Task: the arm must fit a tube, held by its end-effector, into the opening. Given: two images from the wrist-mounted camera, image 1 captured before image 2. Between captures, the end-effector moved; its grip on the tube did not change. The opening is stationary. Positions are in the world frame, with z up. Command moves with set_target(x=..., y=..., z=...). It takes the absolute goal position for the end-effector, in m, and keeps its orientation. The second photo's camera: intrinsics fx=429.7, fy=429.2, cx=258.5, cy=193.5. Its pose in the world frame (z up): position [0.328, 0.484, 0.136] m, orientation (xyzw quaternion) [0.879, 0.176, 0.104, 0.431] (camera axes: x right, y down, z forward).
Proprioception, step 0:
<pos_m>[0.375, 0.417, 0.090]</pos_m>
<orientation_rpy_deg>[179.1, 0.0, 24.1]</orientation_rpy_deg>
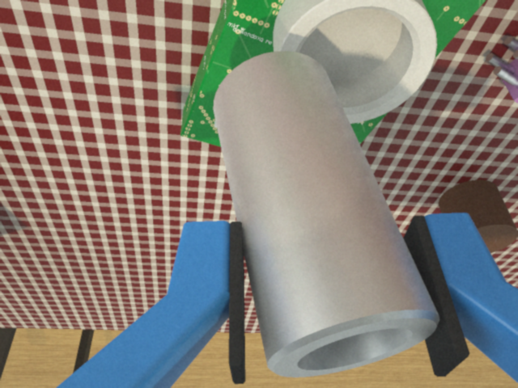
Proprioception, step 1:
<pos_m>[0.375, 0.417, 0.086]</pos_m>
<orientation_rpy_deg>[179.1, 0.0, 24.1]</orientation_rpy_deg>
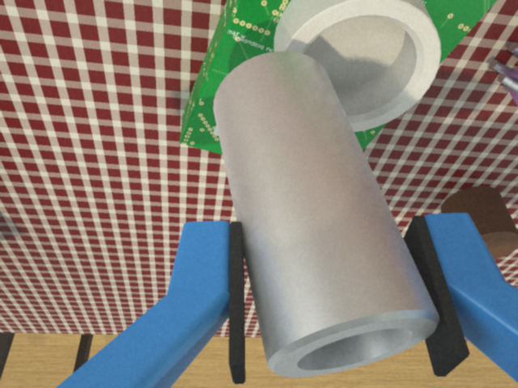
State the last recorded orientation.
[179.1, 0.0, 24.1]
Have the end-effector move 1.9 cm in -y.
set_target(x=0.375, y=0.398, z=0.086)
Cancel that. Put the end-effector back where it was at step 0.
set_target(x=0.375, y=0.417, z=0.090)
